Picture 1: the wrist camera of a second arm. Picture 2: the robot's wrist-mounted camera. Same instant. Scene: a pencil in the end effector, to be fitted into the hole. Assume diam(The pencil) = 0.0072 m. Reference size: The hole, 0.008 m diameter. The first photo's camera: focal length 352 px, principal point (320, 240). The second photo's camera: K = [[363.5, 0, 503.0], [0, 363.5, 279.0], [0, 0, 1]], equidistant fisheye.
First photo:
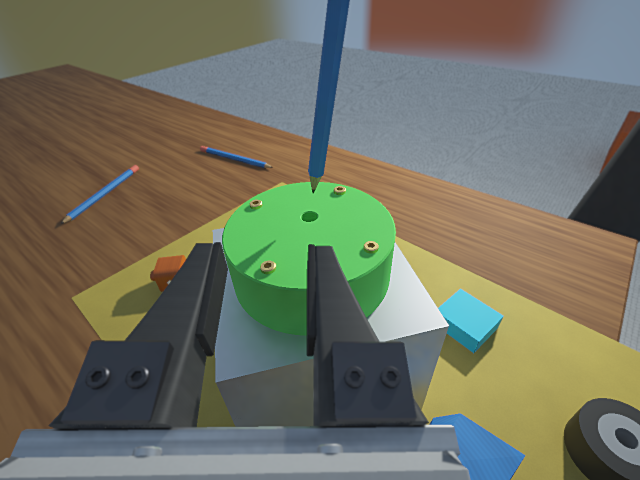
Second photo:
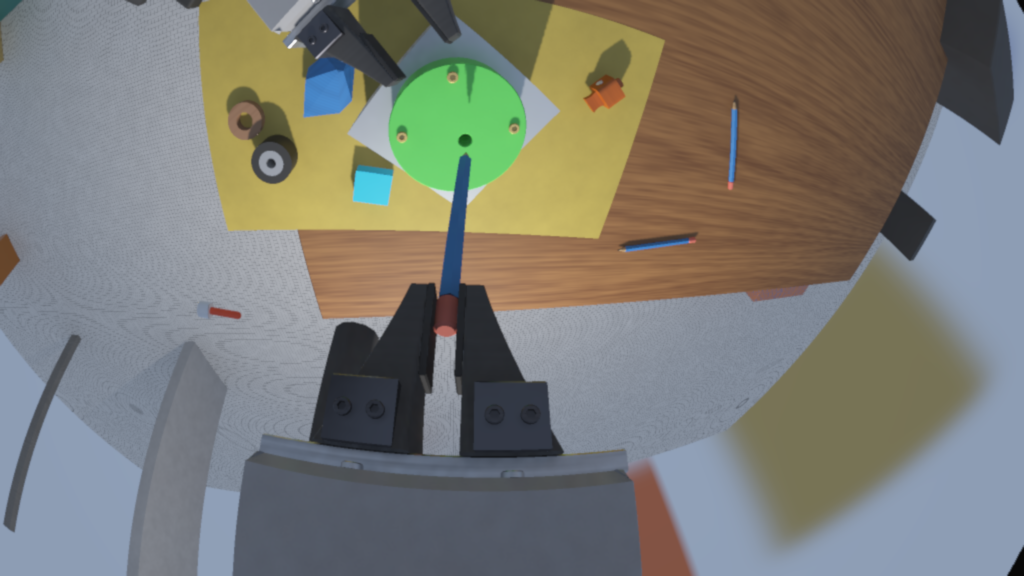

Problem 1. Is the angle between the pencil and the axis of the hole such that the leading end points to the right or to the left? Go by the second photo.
right

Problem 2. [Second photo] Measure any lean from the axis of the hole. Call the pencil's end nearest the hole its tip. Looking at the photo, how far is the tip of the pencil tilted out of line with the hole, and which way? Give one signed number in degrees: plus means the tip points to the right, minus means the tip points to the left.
9°

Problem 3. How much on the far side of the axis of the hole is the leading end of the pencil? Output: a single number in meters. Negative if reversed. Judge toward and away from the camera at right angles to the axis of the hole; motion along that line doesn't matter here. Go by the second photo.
0.0029
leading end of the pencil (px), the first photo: (313, 192)
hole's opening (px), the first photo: (309, 216)
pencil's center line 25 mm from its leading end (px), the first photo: (319, 143)
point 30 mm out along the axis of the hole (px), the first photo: (305, 159)
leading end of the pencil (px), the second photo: (466, 152)
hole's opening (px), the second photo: (465, 140)
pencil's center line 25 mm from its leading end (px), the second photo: (463, 173)
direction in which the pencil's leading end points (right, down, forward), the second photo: [-0.03, -0.70, 0.72]
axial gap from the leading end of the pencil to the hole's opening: 0.0117 m
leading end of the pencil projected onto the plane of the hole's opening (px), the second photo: (464, 145)
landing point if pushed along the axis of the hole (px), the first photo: (314, 213)
